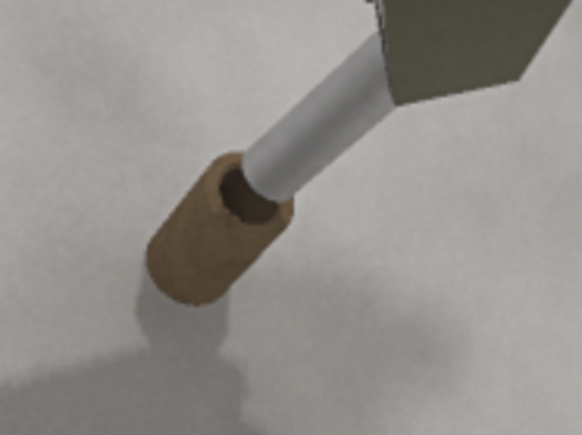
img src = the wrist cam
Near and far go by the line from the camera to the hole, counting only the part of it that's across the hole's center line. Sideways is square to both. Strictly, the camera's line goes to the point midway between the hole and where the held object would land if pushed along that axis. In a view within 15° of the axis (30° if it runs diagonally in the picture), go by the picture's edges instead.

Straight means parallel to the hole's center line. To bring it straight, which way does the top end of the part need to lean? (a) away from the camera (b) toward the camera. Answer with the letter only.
b
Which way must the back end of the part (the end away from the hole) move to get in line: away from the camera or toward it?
Toward it
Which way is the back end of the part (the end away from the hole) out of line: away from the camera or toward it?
Away from the camera
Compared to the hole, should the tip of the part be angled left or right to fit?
Right.
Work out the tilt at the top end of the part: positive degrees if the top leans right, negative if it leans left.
+6°
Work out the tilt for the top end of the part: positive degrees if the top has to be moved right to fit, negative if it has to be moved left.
-6°
